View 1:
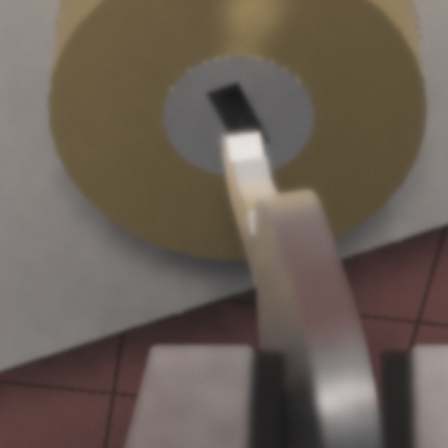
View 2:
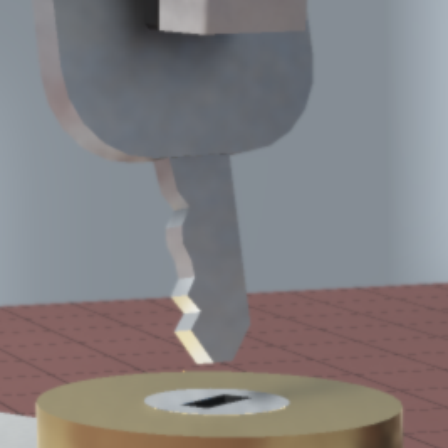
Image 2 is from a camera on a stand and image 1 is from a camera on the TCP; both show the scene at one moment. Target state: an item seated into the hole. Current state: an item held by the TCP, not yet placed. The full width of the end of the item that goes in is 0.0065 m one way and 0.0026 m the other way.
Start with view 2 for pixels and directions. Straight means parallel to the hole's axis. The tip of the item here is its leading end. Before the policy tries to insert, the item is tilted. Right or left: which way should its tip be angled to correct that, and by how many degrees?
Left, 6 degrees
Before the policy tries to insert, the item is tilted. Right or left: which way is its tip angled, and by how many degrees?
Right, 6 degrees
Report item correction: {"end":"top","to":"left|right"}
{"end":"top","to":"right"}
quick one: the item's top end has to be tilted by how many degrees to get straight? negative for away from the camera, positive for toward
+8°
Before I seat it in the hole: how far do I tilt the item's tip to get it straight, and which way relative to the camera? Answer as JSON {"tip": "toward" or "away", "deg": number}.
{"tip": "away", "deg": 8}
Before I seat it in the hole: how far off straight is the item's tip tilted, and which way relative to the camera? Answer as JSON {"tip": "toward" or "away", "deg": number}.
{"tip": "toward", "deg": 8}
